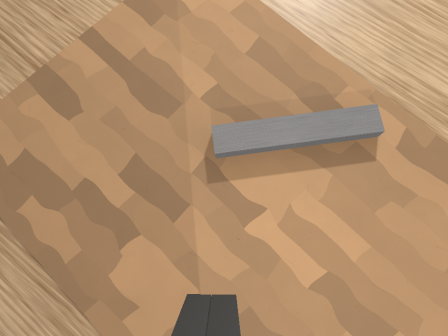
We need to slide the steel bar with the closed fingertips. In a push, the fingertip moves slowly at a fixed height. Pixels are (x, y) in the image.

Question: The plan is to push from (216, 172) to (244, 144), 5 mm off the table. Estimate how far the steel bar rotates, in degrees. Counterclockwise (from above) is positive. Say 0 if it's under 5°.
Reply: -9
